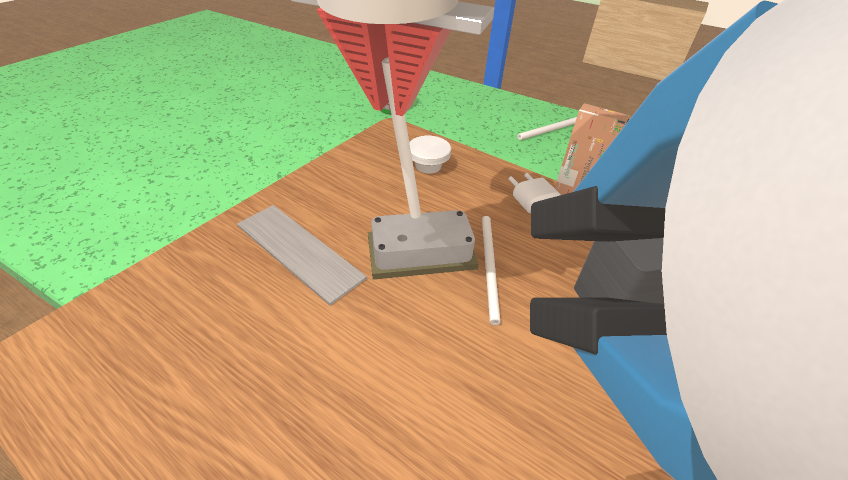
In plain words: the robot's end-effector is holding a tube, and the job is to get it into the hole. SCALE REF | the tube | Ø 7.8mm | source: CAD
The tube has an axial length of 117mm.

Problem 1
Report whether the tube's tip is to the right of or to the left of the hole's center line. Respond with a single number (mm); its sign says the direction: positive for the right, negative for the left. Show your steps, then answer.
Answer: Tip at (415, 214), hole at (402, 238)
Gap along the axis ≈ 29.6 mm
Pushed straight in, it lands at (414, 243)
Its miss has a component of 12.6 px to the right
Scale that way ≈ 1.26 px/mm
Offset = 12.6 / 1.26 = 10.0 mm
Answer: 10.0
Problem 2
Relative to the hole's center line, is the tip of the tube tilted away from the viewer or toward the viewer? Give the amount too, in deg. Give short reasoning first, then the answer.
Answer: Tip at (415, 214)
50 mm back along its center line: (406, 160)
If it were straight, that would be at (418, 156)
The difference has a component of 2.6 px toward the viewer
At about 0.83 px/mm, that's 2.6 / 0.83 = 3.1 mm
Its top leans asin(3.1 / 50) = 4° that way, so its tip points away from the viewer
Answer: away, 4°
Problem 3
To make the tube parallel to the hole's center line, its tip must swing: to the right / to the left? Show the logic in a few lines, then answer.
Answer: Tip at (415, 214)
50 mm back along its center line: (406, 160)
If it were straight, that would be at (418, 156)
The difference has a component of 12.0 px to the left
At about 1.52 px/mm, that's 12.0 / 1.52 = 7.9 mm
Its top leans asin(7.9 / 50) = 9° that way, so its tip points to the right
Answer: left
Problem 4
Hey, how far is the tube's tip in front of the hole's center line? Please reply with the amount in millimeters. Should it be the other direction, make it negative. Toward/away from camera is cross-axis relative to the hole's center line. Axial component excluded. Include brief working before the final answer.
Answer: Tip at (415, 214), hole at (402, 238)
Gap along the axis ≈ 29.6 mm
Pushed straight in, it lands at (414, 243)
Its miss has a component of 5.1 px toward the viewer
Scale that way ≈ 0.87 px/mm
Offset = 5.1 / 0.87 = 5.9 mm
Answer: 5.9
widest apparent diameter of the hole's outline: 10 px
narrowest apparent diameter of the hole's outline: 7 px
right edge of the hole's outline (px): (407, 238)
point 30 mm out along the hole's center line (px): (402, 208)
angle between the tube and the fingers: 7°
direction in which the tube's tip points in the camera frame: [0.11, 0.68, 0.73]
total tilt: 10°
